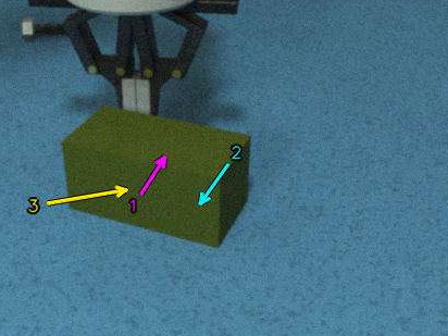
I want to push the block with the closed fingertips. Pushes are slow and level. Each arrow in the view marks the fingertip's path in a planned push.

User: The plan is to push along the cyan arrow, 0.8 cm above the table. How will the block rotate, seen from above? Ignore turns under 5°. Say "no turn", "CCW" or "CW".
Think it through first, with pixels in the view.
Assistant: The push goes from (227, 164) to (200, 203).
In the view, it goes mostly down.
The center of mass is at (157, 172). Projected to the push's height, it's at (158, 192).
The push's line passes right of the center of mass.
Pushing down, right of the center of mass, turns it clockwise.
Answer: CW
